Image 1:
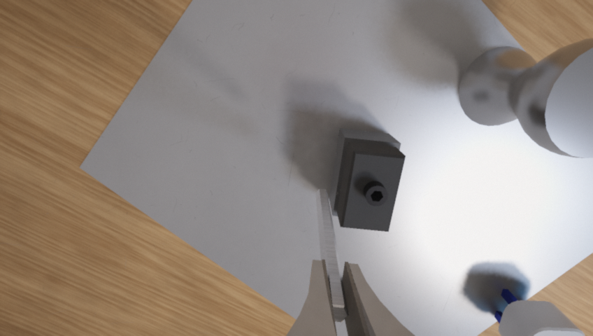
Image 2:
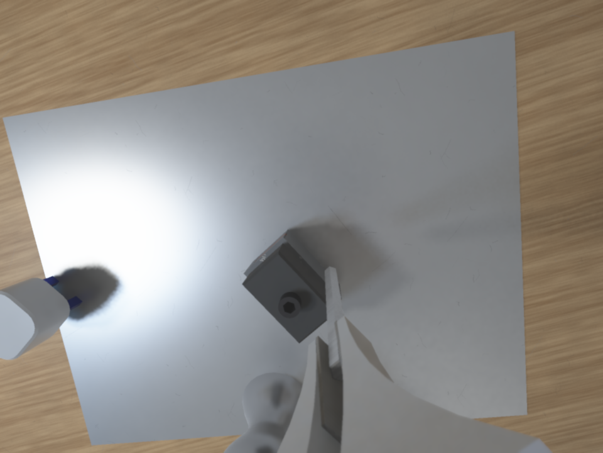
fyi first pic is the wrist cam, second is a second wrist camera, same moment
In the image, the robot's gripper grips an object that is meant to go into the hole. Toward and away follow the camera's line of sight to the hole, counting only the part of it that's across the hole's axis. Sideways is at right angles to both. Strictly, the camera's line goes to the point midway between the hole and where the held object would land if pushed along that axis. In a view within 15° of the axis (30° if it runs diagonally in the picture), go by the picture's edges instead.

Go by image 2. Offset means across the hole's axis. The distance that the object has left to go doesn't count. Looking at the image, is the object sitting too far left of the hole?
No
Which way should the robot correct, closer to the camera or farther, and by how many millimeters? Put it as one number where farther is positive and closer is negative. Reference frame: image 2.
+23.0 mm
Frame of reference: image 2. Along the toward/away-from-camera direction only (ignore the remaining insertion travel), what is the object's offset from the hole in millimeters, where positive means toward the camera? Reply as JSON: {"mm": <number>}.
{"mm": 23.0}
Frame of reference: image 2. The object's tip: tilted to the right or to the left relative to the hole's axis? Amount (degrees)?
Left, 0.8°
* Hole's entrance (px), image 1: (376, 196)
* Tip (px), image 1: (321, 193)
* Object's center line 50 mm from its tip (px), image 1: (328, 245)
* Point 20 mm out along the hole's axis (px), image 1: (386, 213)
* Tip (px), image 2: (330, 272)
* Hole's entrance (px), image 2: (289, 307)
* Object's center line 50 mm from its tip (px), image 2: (335, 314)
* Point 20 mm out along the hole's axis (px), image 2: (284, 325)
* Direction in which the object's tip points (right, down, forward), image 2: [0.05, -0.17, 0.98]
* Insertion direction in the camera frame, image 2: [0.07, -0.17, 0.98]
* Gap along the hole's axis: 3.0 mm
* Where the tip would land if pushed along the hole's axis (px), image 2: (330, 270)
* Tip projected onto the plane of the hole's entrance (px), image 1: (321, 191)
